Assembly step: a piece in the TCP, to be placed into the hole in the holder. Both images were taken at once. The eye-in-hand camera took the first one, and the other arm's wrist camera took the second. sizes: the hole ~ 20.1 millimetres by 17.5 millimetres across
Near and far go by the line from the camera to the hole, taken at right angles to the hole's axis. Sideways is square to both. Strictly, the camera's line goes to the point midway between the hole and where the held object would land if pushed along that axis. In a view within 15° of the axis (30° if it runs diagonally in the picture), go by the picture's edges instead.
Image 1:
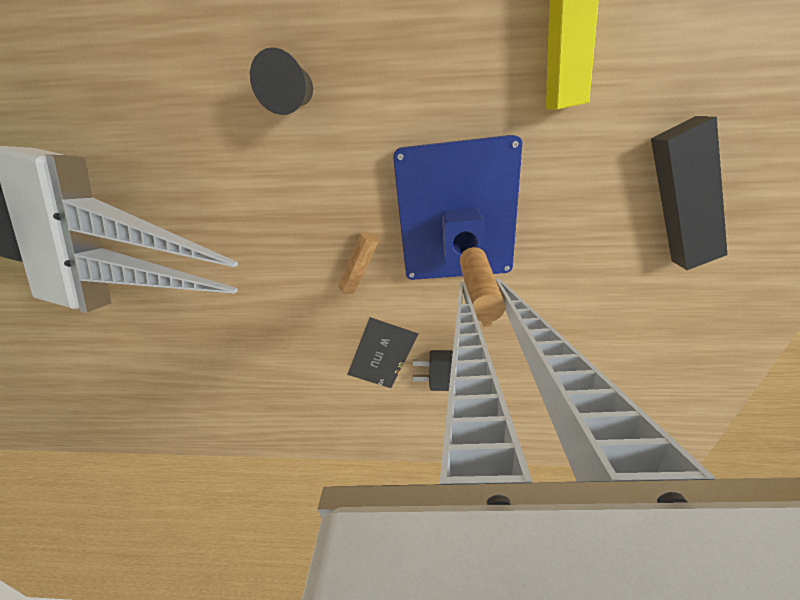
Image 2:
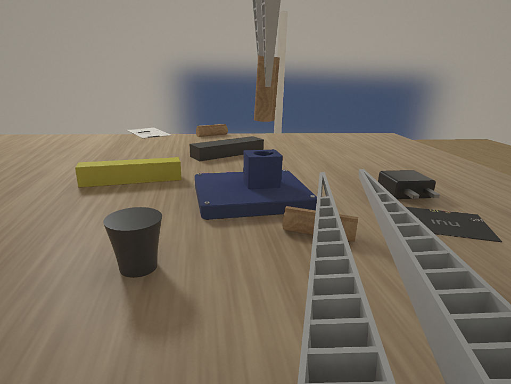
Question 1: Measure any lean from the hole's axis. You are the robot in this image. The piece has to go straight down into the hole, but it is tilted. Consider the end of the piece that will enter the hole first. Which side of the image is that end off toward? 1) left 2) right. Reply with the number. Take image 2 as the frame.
1
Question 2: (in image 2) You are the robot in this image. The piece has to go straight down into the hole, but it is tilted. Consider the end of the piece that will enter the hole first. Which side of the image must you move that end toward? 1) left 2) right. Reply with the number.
2
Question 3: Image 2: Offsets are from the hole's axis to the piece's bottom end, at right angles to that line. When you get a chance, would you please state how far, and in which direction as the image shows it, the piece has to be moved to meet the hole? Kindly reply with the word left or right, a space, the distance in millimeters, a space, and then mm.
right 1 mm
